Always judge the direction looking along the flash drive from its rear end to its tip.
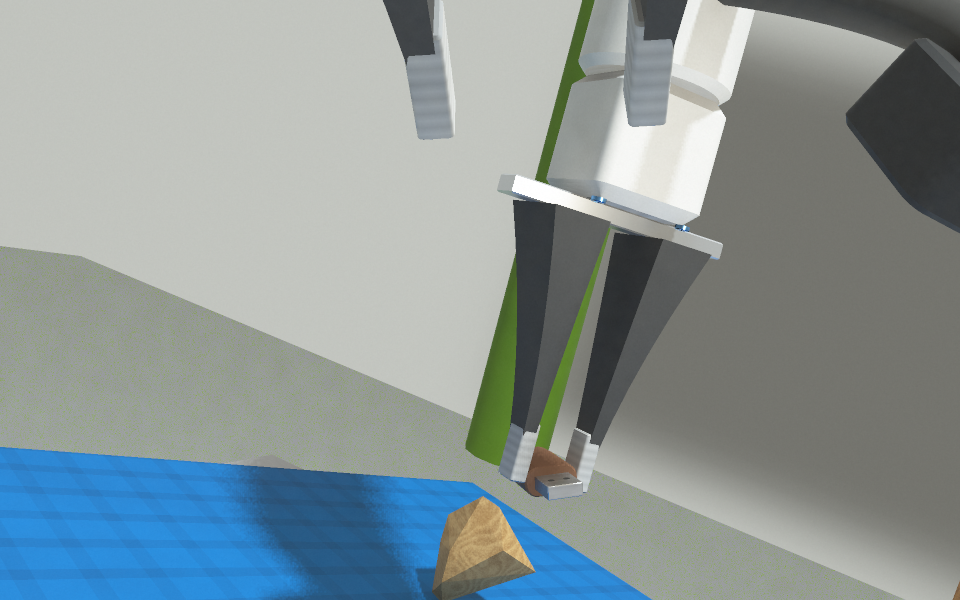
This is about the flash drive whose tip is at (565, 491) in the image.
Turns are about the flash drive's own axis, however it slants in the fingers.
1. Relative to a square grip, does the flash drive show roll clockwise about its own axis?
yes
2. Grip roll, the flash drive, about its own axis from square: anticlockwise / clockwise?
clockwise
